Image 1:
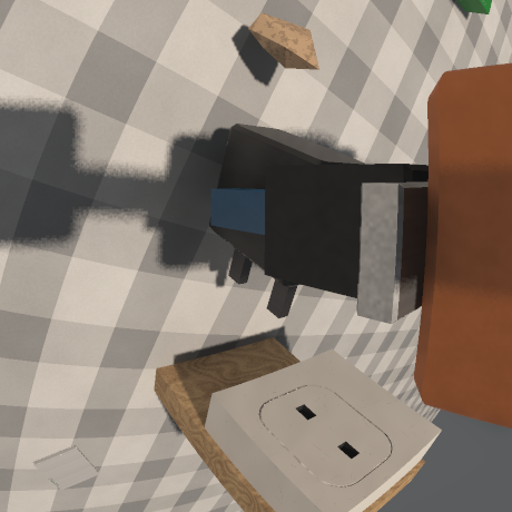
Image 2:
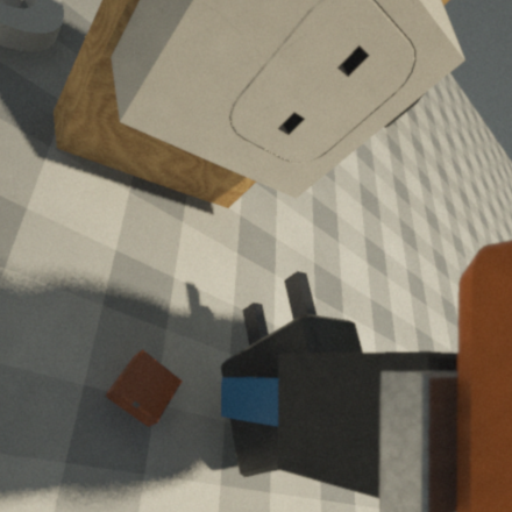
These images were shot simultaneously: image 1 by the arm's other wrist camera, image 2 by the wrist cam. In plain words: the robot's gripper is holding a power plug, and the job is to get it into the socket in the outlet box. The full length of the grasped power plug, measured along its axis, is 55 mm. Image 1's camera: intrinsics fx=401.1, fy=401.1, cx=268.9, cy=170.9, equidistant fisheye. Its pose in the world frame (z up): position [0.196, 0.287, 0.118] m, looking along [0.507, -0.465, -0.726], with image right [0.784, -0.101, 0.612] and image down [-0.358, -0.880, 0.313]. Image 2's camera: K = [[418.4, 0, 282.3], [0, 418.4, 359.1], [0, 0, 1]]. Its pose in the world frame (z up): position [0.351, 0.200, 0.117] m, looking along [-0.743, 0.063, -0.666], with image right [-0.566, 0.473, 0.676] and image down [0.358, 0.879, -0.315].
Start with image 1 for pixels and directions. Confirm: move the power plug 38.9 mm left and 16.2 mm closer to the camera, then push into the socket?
No. That move goes the wrong way. Twist the power plug 2° clockwise, as seen from its tail end. Move the power plug 38.9 mm right and 16.2 mm closer to the camera. Then push it straight in.
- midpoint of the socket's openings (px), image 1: (326, 430)
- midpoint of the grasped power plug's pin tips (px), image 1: (256, 296)
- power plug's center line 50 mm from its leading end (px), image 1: (293, 157)
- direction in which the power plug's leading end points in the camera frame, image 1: [-0.24, 0.94, 0.22]
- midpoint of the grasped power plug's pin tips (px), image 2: (272, 291)
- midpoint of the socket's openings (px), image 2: (320, 94)
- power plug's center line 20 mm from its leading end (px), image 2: (285, 349)
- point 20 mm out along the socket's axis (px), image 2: (338, 158)
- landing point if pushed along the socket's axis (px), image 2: (251, 196)
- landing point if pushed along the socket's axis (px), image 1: (236, 371)
